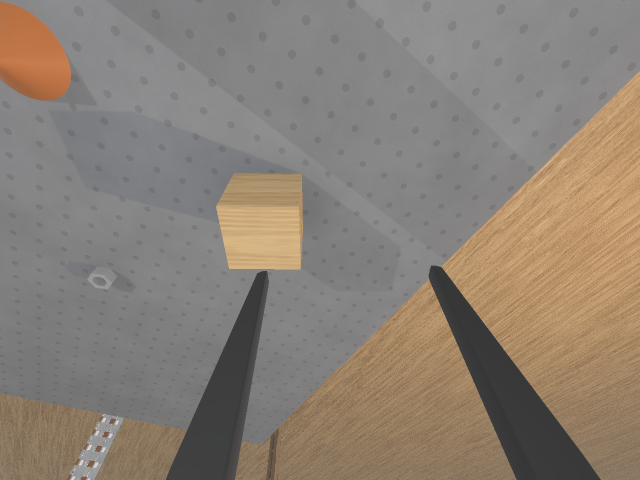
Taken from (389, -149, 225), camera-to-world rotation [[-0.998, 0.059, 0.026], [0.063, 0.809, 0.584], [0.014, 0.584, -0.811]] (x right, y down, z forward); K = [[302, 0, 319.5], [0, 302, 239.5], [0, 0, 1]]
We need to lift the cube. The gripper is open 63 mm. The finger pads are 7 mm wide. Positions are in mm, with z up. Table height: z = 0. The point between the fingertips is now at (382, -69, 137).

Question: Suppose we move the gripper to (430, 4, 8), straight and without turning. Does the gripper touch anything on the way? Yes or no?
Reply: Yes
